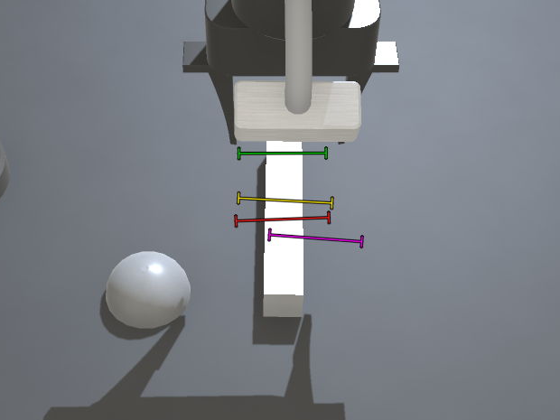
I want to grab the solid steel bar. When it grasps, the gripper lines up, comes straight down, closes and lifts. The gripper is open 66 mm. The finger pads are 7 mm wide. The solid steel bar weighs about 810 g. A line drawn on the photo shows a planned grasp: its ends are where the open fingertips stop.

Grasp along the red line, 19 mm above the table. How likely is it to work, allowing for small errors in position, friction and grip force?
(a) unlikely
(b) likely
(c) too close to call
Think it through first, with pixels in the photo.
Open fingertips: (236, 221) and (328, 217)
Way in: clear.
The fingers overlap it by 7 mm from their tips.
Width at the pads: 26 mm
Once gripped, the pads press on it about 5° from head-on.
Weight: about 810 g
Center of mass: (283, 219), 5 mm horizontally from the middle of where it's gripped
The pads can hold that.
Answer: b
